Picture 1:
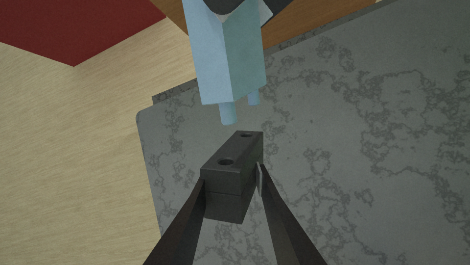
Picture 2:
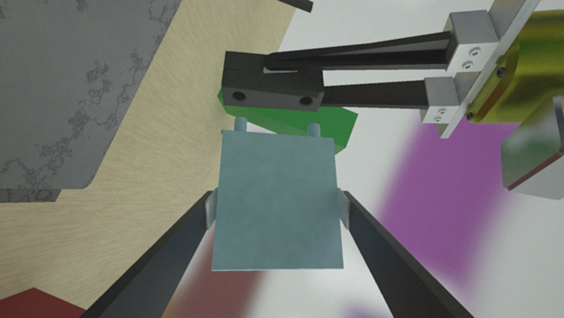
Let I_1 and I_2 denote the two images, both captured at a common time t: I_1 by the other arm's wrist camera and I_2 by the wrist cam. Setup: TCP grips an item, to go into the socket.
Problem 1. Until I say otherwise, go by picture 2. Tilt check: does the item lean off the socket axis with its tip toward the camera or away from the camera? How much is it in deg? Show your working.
Tip at (278, 122)
50 mm back along its center line: (277, 209)
If it were straight, that would be at (277, 207)
The difference has a component of 3.3 px away from the camera
At about 0.58 px/mm, that's 3.3 / 0.58 = 5.7 mm
Its tail end leans asin(5.7 / 50) = 7° that way, so its tip points toward the camera
Answer: 7° toward
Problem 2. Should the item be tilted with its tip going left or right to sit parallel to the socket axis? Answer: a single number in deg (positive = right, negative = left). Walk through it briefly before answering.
Tip at (278, 122)
50 mm back along its center line: (277, 209)
If it were straight, that would be at (277, 207)
The difference has a component of 0.3 px right
At about 2.01 px/mm, that's 0.3 / 2.01 = 0.1 mm
Its tail end leans asin(0.1 / 50) = 0° that way
Answer: 0
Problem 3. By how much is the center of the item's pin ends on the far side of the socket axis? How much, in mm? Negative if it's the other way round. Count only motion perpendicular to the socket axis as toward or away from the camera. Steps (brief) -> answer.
Picture 2: tip at (278, 122), socket at (272, 99)
Picture 1: tip at (244, 112), socket at (237, 146)
Let g be the gap along the axis, d the offset away from picture 2's camera, and s the offset to the right in picture 2
s ≈ 3.3 mm
In picture 2 it looks 12.7 mm out along the axis: 0.77 g + 0.64 d - 0.01 s = 12.7
In picture 1 it looks 4.0 mm across the axis (right is positive): -0.98 d - 0.2 s = 4.0
Solving: g = 20.5 mm, d = -4.8 mm
Answer: -4.8
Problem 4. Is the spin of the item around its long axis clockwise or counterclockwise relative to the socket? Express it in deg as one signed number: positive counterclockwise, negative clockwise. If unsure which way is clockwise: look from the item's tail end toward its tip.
-4
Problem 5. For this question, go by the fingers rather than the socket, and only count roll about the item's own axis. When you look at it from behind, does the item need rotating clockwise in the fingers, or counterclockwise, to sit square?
counterclockwise
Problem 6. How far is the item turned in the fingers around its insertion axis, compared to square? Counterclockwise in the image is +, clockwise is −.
-10°
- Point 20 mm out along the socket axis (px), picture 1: (236, 112)
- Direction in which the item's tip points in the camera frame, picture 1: [0.15, 0.95, 0.27]
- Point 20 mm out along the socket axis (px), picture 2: (272, 126)
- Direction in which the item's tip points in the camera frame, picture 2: [0.00, -0.94, 0.35]
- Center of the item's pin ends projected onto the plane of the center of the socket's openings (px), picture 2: (278, 94)
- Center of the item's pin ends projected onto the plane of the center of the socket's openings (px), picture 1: (244, 148)
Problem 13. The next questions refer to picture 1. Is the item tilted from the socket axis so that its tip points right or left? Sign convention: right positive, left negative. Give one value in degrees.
6
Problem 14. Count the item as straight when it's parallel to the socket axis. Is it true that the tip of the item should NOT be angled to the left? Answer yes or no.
no
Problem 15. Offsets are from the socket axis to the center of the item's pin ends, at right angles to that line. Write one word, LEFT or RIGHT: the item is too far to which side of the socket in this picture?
RIGHT
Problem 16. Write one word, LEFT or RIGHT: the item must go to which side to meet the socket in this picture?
LEFT
